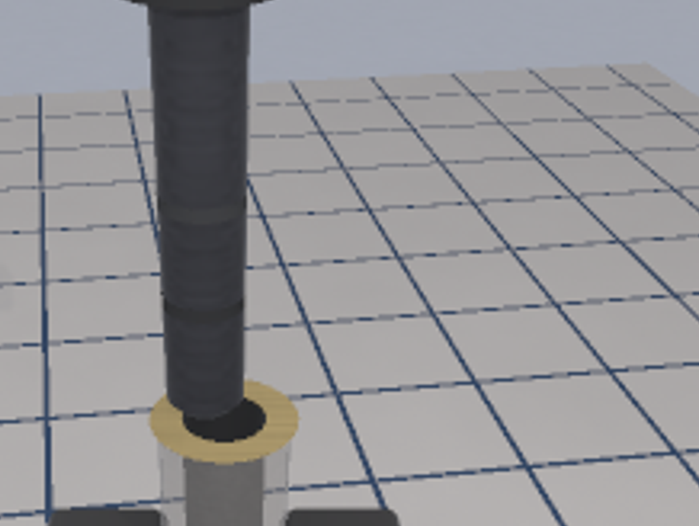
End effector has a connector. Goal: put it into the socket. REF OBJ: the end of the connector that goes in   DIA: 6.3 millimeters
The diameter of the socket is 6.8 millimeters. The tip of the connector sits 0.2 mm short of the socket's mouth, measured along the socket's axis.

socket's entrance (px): (224, 418)
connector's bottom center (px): (205, 403)
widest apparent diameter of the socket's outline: 84 px
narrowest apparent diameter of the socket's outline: 48 px
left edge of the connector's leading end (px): (178, 403)
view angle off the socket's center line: 56 degrees
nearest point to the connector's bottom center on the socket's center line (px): (224, 416)
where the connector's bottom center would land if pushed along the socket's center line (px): (205, 404)

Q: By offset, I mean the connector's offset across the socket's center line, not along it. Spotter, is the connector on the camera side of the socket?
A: No

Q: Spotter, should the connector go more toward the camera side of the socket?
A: Yes
